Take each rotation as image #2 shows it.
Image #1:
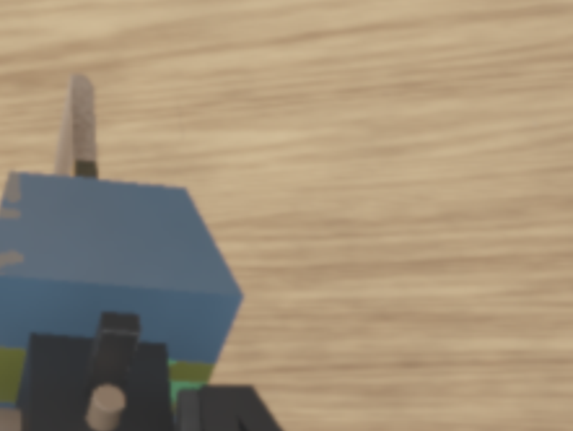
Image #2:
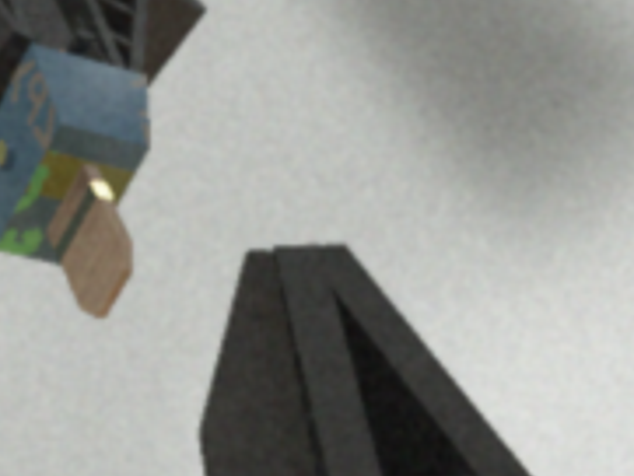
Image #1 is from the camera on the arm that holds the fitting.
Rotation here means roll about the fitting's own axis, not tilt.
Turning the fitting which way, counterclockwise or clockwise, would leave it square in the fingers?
clockwise

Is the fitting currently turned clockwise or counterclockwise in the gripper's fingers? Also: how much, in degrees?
counterclockwise, 10.3°

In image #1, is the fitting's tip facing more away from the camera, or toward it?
away
